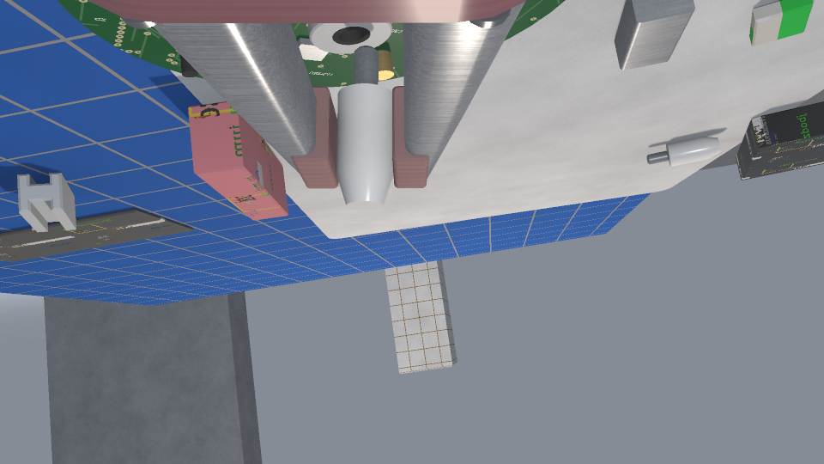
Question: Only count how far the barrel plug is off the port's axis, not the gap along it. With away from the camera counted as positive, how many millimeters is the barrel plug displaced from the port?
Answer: 1.9 mm
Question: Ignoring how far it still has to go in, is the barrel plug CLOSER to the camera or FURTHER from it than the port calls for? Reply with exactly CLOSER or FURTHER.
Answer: FURTHER
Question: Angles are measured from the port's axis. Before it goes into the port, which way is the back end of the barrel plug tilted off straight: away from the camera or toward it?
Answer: The back end is tilted 2.1° toward the camera.
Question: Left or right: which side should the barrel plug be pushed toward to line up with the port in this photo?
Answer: left
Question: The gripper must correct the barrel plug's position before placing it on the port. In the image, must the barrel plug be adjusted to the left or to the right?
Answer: To the left
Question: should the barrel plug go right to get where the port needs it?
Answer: no
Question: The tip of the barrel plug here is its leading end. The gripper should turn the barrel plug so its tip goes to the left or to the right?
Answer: So the tip goes to the left.
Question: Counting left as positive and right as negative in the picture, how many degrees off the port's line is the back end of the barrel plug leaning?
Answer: 7.9°
